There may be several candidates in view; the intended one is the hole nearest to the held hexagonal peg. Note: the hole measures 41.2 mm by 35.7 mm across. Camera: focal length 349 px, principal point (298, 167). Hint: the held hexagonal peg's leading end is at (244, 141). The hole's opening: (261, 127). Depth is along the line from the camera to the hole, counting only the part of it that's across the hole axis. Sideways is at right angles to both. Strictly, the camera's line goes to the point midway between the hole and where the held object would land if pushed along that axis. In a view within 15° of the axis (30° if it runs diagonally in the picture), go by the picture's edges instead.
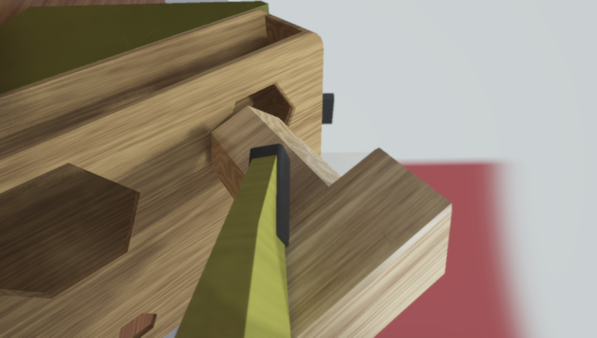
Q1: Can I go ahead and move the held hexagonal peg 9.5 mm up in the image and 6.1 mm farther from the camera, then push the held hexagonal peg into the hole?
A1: No. Tilt the held hexagonal peg's rear end 7 degrees up in the image and 5 degrees farther from the camera, pivoting on its tip. Twist it 19 degrees clockwise, as seen from its rear end. Then make that move, and push it straight in.
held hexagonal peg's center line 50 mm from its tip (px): (310, 216)
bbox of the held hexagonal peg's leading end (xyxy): [212, 108, 274, 170]
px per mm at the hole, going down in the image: 2.2
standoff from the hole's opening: 2.6 mm
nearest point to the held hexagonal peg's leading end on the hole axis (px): (264, 129)
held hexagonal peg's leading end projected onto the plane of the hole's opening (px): (240, 138)
